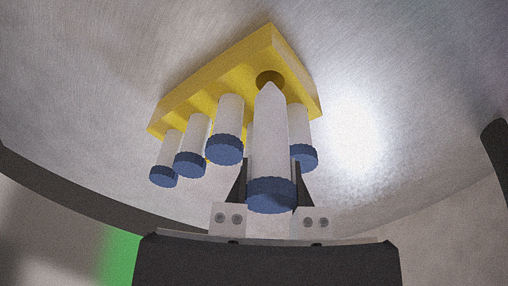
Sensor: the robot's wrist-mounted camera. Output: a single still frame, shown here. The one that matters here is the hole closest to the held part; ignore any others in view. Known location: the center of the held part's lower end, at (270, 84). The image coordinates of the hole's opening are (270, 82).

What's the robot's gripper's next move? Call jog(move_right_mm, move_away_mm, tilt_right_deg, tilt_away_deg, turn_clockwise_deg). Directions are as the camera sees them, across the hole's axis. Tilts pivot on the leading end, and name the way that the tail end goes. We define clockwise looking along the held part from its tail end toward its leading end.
jog(0.1, 0.0, 0, 0, 0)
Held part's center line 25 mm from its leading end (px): (270, 104)
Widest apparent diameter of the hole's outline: 30 px
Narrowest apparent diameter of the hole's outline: 23 px
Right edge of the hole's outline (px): (285, 82)
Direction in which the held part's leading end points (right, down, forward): [0.05, -0.79, 0.61]
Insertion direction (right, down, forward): [0.06, -0.79, 0.60]
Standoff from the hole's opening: 2 mm
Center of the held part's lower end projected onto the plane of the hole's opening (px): (270, 82)
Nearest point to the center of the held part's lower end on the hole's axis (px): (270, 84)
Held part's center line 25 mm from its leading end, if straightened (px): (270, 104)
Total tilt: 0°
